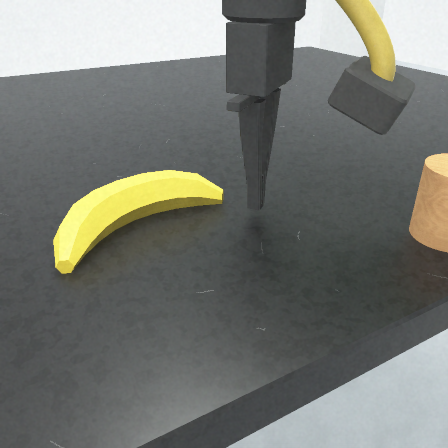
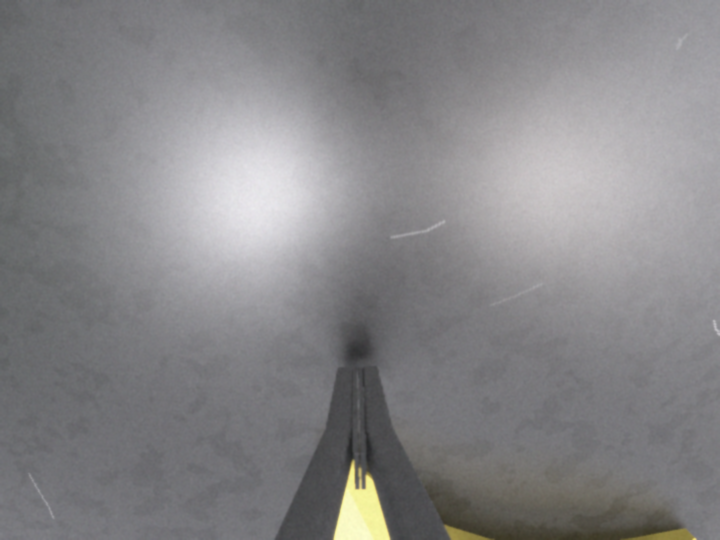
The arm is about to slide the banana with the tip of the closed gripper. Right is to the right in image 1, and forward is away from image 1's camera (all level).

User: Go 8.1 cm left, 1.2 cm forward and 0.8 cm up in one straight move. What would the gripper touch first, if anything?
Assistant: The banana
